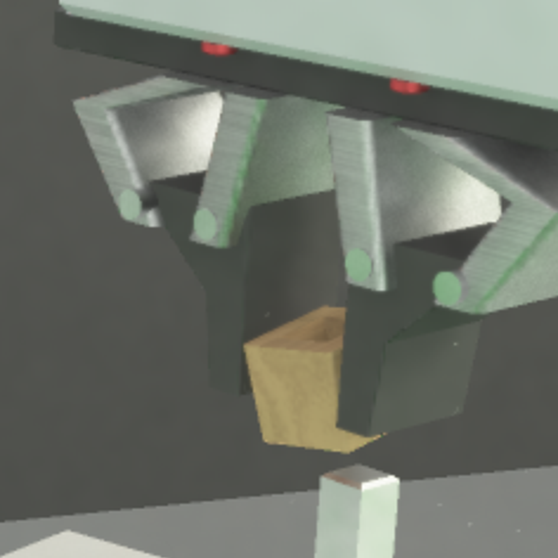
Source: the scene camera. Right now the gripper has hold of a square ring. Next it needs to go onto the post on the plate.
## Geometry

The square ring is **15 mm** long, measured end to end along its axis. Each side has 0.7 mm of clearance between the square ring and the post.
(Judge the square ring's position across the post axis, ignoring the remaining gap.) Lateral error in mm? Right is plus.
-2.6 mm

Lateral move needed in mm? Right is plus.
2.6 mm

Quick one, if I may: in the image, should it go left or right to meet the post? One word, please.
right

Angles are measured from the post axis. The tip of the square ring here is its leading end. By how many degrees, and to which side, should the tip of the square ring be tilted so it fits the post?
14° to the left

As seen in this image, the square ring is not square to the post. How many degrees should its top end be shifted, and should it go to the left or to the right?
14 degrees, to the right
